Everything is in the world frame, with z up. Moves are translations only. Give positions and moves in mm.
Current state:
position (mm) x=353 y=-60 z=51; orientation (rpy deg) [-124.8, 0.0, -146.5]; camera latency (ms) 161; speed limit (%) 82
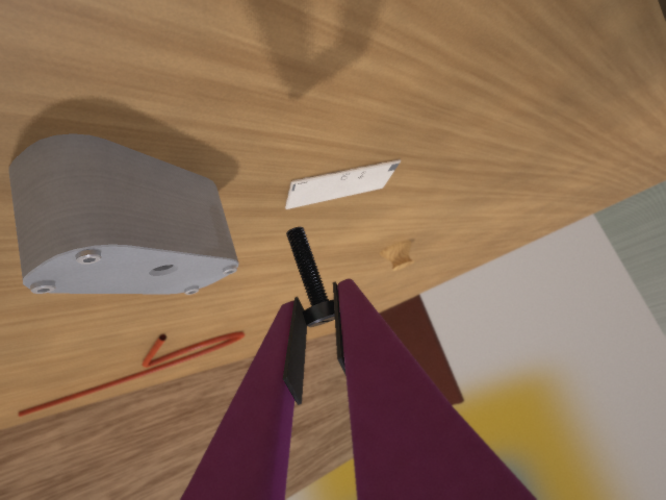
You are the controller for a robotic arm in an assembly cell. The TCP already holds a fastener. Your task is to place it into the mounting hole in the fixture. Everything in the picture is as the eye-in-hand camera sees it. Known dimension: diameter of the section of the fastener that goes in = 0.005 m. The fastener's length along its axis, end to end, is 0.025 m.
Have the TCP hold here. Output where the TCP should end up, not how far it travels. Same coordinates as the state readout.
x=353 y=-60 z=51
